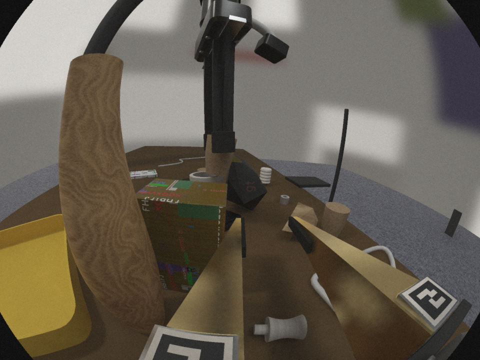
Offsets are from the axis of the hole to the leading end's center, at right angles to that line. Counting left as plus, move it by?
11.5 mm
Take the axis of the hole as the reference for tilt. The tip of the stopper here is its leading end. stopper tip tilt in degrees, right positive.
-9
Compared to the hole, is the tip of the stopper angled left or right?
Left.
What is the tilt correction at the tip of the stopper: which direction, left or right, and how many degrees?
Right, 9°
